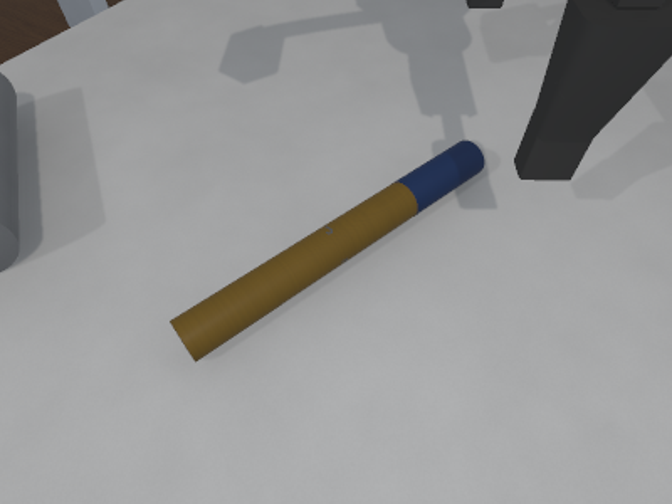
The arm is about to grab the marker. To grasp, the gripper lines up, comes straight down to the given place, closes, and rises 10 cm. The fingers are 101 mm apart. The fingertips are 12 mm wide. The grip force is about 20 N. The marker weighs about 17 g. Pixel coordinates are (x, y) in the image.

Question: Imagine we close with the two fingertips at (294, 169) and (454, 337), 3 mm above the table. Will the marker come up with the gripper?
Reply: Yes
